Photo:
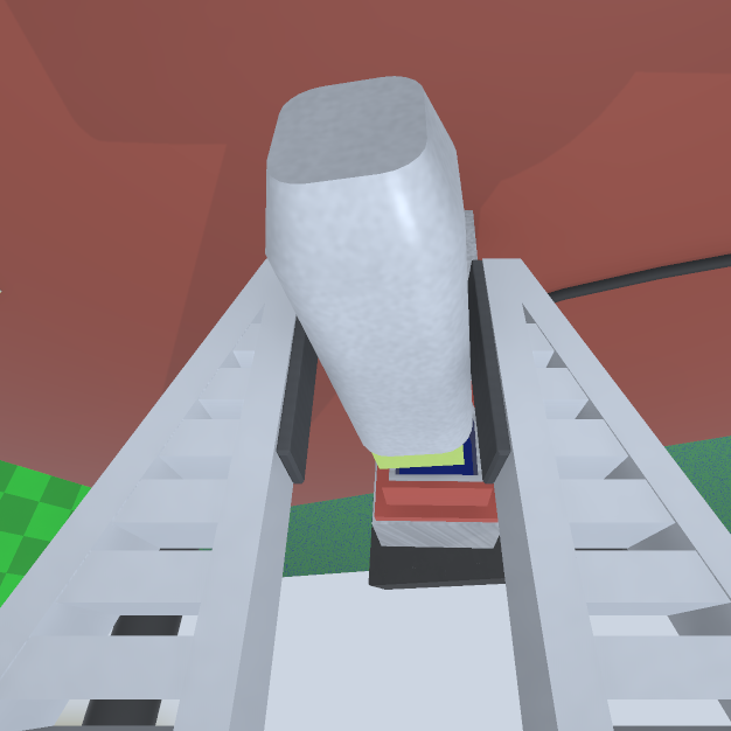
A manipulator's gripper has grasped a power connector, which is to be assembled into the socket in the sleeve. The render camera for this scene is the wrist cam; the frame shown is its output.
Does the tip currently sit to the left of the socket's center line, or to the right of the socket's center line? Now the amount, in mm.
left, 2.4 mm

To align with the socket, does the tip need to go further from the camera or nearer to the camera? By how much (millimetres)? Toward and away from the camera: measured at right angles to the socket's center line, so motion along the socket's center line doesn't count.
further, 0.7 mm

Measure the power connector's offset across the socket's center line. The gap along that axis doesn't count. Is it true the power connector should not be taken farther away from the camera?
No

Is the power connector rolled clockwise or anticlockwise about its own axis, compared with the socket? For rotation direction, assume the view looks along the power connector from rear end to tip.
anticlockwise

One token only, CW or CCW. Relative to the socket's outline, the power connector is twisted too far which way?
CCW

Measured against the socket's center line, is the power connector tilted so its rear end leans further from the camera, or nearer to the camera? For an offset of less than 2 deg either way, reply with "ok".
ok
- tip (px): [420, 422]
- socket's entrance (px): [435, 430]
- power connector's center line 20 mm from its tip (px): [402, 350]
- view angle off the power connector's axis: 26 deg

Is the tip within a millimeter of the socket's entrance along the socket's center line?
no
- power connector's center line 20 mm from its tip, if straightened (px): [415, 349]
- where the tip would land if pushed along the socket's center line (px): [420, 435]
